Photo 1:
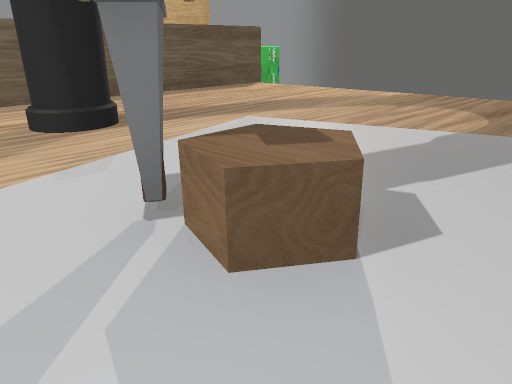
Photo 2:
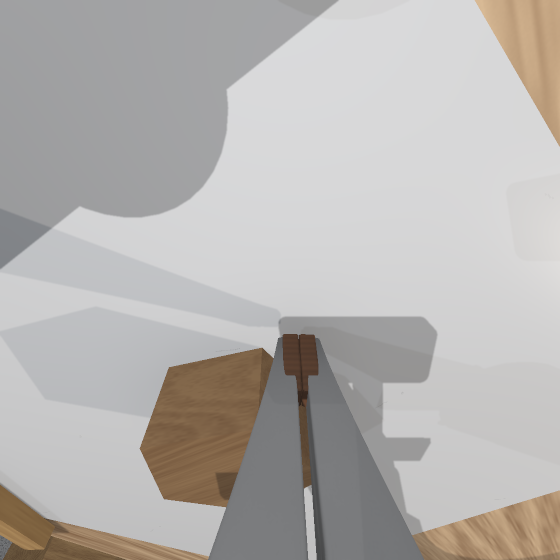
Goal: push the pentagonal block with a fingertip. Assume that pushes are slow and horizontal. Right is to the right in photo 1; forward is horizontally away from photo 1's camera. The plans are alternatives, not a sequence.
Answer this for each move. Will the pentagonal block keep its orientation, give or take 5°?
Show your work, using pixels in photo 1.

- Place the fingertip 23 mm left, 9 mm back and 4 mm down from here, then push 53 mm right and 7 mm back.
Center of mass: [274, 186]
Path: [102, 212] to [215, 216]
Looking along the push, its line passes 1 mm right of the center of mass.
That leaves almost no lever to turn it.
Answer: Yes

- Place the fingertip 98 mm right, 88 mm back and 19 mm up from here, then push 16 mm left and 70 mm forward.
Center of mass: [274, 186]
Path: [454, 245] to [336, 166]
Looking along the push, its line passes 25 mm right of the center of mass.
Pushing on the right turns it counterclockwise.
Answer: No

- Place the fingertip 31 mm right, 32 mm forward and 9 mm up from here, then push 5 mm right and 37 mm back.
Center of mass: [274, 186]
Path: [224, 159] to [228, 181]
Looking along the push, its line passes 18 mm right of the center of mass.
Pushing on the right turns it counterclockwise.
Answer: No

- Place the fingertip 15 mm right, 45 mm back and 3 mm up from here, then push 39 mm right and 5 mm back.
Center of mass: [274, 186]
Path: [165, 232] to [272, 237]
Looking along the push, its line passes 32 mm right of the center of mass.
Pushing on the right turns it counterclockwise.
Answer: No

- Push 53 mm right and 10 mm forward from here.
Center of mass: [274, 186]
Path: [155, 196] to [266, 188]
Looking along the push, its line passes 28 mm left of the center of mass.
Pushing on the left turns it clockwise.
Answer: No
